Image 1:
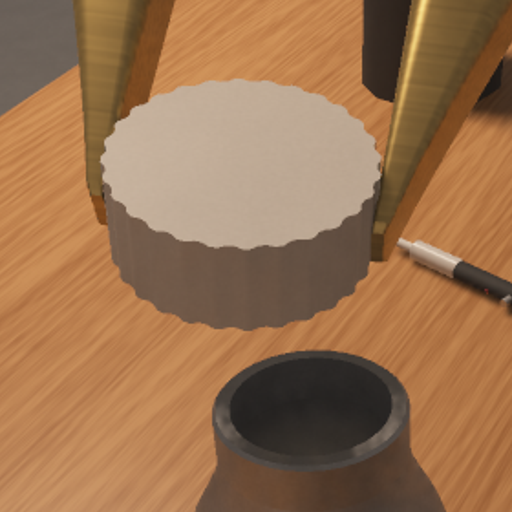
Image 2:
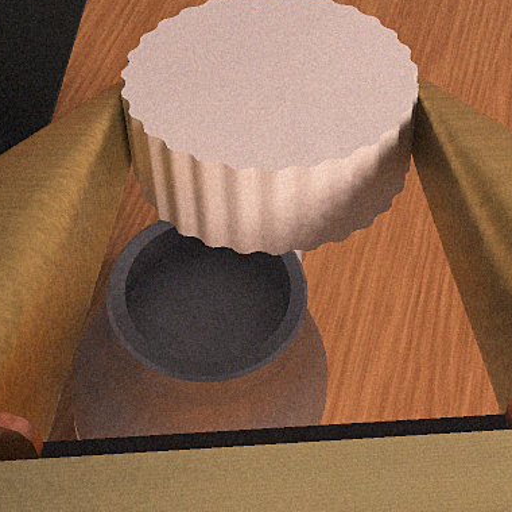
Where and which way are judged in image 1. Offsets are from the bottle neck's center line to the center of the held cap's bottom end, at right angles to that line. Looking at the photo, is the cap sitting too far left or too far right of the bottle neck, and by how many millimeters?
Too far left, 8.8 mm

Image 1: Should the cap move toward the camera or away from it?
away

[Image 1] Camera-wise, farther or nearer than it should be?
Nearer

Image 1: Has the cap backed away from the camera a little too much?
No

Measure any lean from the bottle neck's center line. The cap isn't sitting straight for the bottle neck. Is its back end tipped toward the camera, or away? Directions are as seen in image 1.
Toward

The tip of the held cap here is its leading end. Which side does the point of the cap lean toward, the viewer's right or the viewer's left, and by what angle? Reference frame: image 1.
The viewer's left, 3.8°
